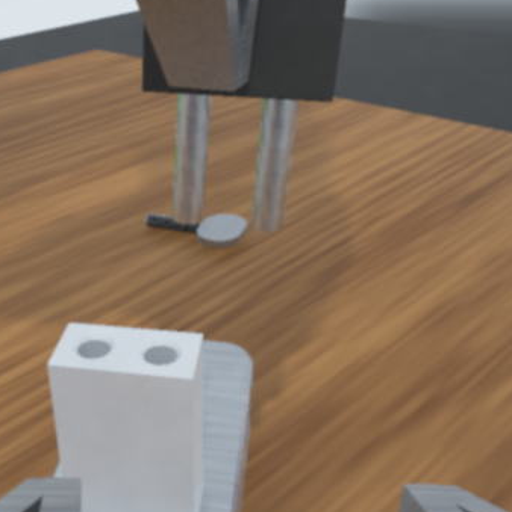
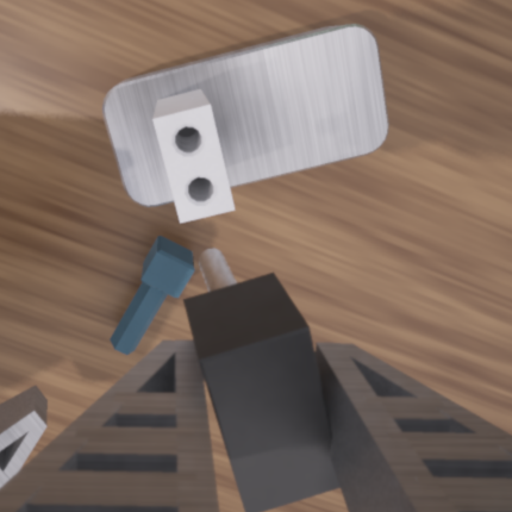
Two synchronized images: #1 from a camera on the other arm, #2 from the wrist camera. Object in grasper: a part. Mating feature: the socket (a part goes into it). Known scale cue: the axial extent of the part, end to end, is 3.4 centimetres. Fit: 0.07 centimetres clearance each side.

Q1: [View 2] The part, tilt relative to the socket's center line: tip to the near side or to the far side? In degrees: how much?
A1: Near side, 3°

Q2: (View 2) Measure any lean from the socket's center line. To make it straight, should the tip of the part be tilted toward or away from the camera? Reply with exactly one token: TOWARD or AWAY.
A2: AWAY

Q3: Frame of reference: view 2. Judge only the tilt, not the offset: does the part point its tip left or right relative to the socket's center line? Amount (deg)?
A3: Left, 6°

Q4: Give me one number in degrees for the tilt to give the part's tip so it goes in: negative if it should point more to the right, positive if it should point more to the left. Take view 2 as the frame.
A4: -6°

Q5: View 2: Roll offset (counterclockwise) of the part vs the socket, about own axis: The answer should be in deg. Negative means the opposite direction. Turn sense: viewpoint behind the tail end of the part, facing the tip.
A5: 1

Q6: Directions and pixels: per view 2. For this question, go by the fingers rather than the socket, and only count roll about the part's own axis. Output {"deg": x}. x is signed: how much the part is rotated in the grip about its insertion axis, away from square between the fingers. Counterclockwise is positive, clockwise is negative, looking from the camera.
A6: {"deg": 16}

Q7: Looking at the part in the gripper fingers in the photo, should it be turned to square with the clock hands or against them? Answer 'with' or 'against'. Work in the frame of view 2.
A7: with

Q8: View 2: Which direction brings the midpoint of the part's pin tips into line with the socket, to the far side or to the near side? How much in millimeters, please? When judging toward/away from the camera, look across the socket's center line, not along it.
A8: Near side, 17.2 mm

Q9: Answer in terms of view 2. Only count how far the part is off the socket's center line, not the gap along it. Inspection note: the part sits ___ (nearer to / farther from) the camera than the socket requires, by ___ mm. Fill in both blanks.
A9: Farther from, 17.2 mm

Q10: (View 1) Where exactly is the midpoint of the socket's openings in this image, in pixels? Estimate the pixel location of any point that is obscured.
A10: (126, 349)

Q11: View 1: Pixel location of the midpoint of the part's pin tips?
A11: (226, 222)

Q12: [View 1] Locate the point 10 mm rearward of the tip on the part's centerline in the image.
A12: (232, 158)

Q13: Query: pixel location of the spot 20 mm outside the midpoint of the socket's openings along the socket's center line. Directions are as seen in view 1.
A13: (120, 248)

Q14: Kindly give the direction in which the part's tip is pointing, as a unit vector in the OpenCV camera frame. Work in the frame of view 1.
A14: [-0.02, 0.92, 0.40]

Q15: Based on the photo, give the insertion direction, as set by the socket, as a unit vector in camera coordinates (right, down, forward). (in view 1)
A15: [0.06, 0.88, 0.47]

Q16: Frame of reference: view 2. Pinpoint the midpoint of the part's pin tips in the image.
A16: (219, 288)

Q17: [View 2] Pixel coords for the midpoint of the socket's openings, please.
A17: (194, 165)

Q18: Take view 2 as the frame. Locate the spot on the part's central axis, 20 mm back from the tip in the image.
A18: (247, 357)

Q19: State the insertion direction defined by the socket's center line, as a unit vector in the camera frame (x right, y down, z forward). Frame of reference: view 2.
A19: [0.00, -0.27, 0.96]

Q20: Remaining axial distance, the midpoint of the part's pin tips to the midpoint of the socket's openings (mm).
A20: 26.0 mm

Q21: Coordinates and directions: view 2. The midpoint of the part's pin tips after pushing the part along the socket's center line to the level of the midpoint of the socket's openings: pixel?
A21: (208, 235)

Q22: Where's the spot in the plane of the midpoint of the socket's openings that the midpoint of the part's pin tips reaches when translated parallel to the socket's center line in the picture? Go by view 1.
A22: (225, 360)
